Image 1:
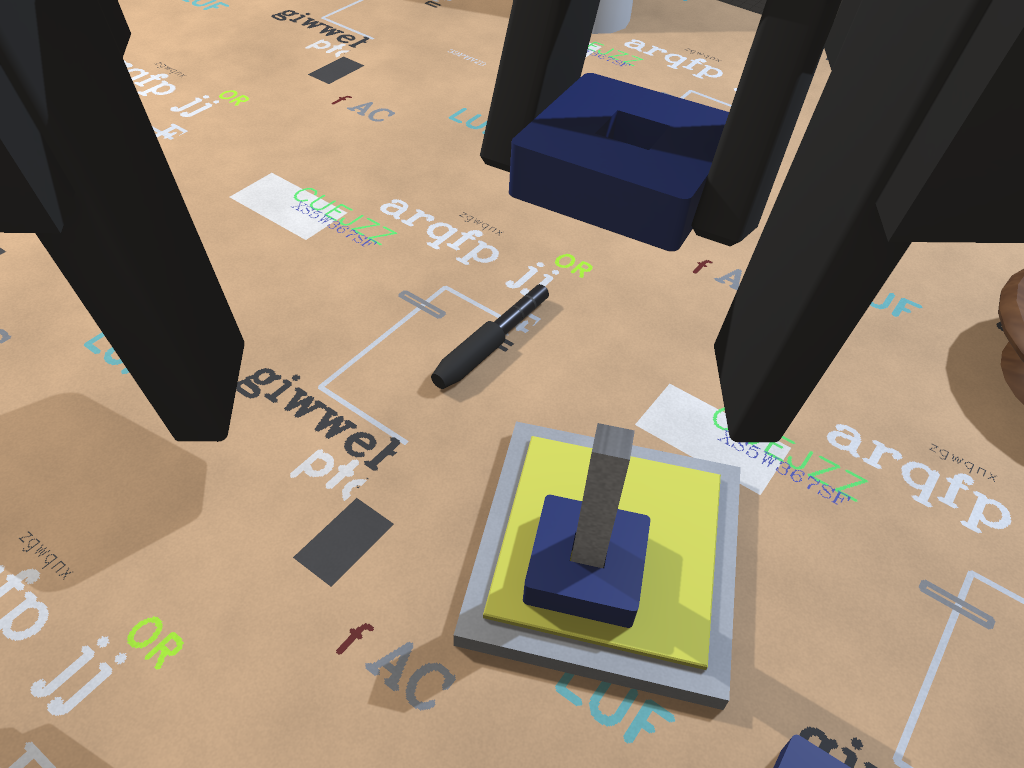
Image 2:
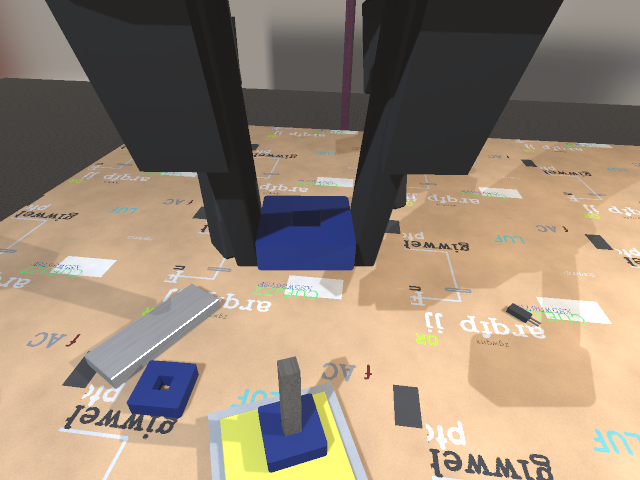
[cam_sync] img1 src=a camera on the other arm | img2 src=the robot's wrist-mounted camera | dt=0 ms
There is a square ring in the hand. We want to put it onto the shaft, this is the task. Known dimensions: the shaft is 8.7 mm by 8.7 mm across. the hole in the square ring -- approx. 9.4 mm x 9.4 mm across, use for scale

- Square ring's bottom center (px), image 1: [623, 181]
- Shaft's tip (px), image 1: [613, 441]
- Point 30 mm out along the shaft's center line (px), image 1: [633, 347]
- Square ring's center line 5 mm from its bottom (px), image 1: [628, 155]
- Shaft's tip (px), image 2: [288, 366]
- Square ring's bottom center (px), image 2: [306, 242]
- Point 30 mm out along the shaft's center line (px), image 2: [286, 317]
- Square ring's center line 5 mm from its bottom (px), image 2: [306, 230]
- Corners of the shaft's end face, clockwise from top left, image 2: [276, 360], [295, 356], [300, 371], [280, 376]
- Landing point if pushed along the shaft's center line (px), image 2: [306, 366]
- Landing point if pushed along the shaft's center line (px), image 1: [582, 426]
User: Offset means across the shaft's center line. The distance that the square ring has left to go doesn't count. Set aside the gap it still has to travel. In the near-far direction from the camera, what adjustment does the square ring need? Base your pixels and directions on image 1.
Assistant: Move it nearer the camera.
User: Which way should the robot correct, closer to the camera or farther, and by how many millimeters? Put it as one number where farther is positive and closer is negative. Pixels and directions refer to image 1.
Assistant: -2.4 mm
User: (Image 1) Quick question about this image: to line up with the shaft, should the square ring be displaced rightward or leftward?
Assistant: It should be displaced rightward.
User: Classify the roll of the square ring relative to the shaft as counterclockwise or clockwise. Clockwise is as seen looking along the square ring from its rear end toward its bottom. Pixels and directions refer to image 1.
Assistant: Clockwise
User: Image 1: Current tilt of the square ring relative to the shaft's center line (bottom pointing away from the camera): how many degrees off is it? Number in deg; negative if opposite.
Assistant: -2
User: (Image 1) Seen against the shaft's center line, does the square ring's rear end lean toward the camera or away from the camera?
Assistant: Away
